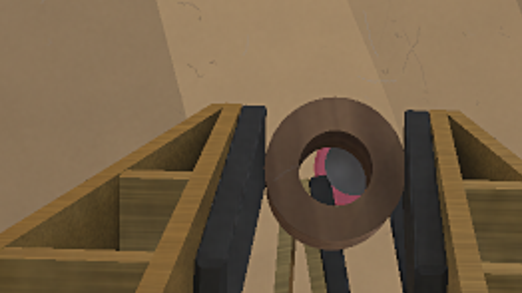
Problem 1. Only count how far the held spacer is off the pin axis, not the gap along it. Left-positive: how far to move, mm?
-2.3 mm

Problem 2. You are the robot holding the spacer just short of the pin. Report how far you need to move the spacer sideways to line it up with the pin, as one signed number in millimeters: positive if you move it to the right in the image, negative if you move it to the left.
+2.3 mm

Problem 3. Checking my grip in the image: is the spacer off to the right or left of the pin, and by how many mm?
Left, 2.3 mm

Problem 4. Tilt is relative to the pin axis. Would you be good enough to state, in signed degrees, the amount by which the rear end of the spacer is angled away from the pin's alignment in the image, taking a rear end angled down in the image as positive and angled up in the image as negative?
-8°

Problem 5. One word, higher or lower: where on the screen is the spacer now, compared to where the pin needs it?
lower

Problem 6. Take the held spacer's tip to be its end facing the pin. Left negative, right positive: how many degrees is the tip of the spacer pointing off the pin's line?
-3°
